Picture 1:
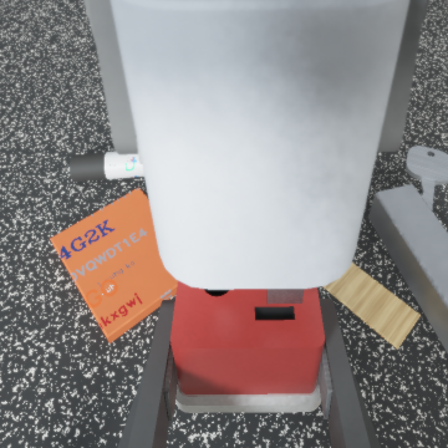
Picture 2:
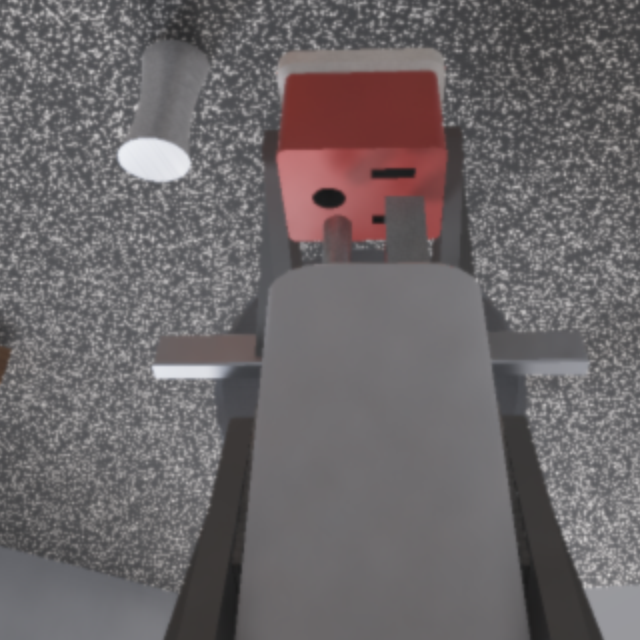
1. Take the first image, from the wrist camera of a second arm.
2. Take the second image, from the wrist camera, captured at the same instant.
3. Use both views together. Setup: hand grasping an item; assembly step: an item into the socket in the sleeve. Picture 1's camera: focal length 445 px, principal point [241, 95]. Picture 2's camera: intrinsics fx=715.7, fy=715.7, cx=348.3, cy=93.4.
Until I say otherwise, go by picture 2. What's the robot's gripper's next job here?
Move the item 1.6 mm to the left. Then slide it straight in.
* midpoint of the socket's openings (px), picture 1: [246, 282]
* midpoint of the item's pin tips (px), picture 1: [255, 269]
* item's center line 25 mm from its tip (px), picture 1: [255, 176]
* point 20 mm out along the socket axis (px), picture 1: [246, 214]
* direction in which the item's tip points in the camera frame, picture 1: [0.01, 0.82, 0.57]
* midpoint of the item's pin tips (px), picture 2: [372, 221]
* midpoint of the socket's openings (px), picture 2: [363, 197]
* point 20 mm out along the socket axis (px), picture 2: [364, 302]
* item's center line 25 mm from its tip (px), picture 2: [375, 365]
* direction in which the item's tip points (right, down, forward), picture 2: [0.01, -0.69, 0.72]
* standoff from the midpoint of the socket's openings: 4.7 mm
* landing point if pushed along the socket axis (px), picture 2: [372, 198]
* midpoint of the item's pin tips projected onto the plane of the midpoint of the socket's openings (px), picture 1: [255, 283]
